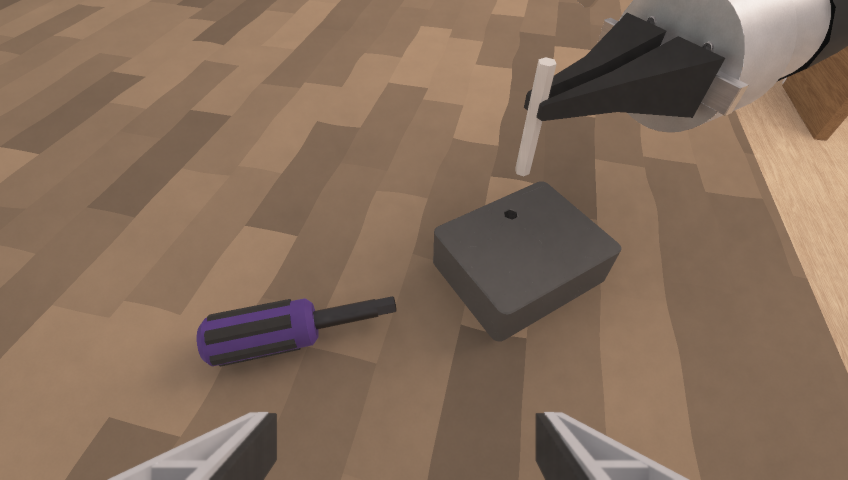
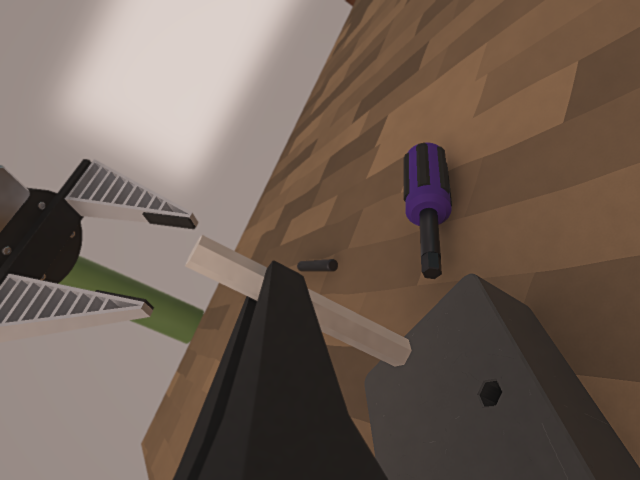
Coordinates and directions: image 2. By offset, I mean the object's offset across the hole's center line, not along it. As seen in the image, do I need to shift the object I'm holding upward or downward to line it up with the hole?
upward
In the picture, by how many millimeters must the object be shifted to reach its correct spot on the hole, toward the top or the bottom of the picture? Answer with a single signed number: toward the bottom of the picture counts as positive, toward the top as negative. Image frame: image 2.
-1 mm
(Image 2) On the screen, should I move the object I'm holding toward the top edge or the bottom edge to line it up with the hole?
top
